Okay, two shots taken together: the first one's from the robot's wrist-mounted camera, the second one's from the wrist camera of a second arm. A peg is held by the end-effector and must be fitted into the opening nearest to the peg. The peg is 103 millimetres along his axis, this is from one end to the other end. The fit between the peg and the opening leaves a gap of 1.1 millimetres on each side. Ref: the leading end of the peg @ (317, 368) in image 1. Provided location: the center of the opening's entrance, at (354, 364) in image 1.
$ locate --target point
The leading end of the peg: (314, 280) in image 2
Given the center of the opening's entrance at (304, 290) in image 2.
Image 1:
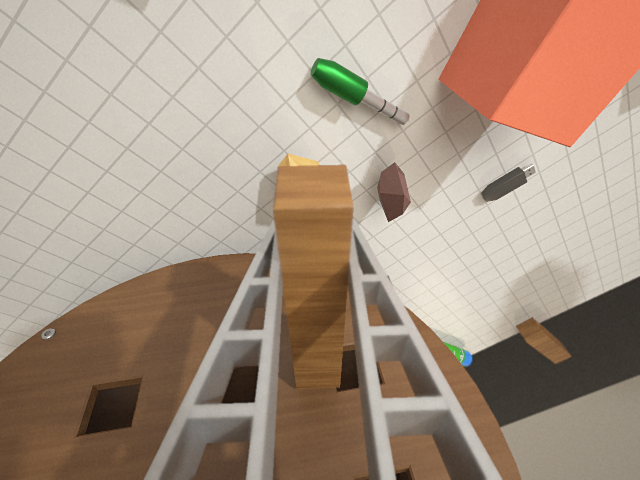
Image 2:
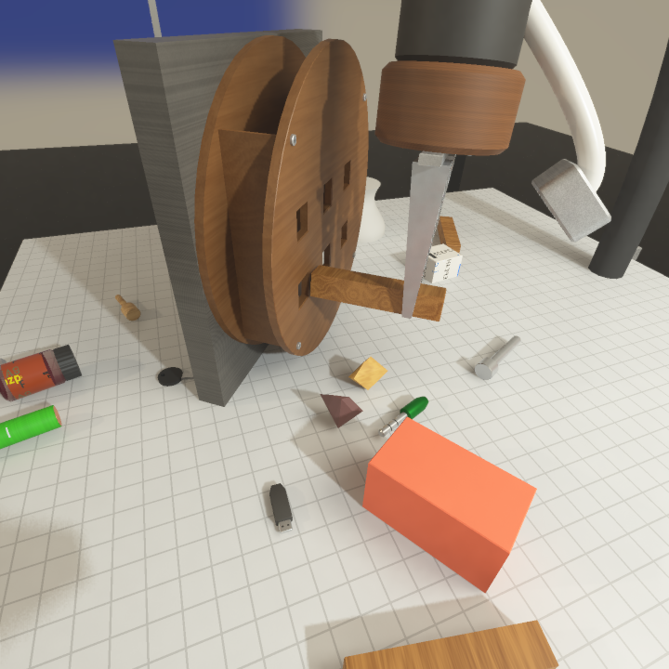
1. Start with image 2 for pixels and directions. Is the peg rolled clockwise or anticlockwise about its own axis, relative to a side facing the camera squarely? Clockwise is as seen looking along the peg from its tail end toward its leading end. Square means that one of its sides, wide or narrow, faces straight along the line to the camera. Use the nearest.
anticlockwise

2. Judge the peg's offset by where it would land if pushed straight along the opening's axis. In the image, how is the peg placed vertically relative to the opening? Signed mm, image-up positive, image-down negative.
+9.6 mm

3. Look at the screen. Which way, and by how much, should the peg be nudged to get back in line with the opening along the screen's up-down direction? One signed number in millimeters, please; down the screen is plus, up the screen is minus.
+9.6 mm

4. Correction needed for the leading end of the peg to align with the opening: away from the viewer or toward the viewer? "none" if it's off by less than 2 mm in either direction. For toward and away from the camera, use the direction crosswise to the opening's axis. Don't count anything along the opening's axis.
toward

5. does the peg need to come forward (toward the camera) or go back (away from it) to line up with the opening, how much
forward, 15.1 mm

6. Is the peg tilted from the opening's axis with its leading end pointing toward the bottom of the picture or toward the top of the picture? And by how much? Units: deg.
0°

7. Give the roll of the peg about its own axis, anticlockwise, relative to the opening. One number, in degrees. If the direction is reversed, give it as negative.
-8

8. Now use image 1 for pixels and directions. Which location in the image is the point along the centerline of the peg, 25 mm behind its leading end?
(316, 340)

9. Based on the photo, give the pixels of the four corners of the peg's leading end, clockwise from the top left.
(298, 351), (335, 349), (338, 386), (298, 388)

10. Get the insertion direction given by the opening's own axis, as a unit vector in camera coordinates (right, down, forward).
[0.01, 0.72, 0.69]

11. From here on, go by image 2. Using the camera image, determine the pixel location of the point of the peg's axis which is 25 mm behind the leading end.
(344, 285)

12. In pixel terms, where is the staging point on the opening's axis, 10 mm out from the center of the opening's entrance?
(316, 293)

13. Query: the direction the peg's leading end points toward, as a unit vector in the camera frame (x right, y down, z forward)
[-0.95, -0.21, 0.22]

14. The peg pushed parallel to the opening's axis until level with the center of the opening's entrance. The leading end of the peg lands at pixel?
(311, 279)

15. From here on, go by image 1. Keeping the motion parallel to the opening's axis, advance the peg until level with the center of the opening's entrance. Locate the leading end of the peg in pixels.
(317, 370)
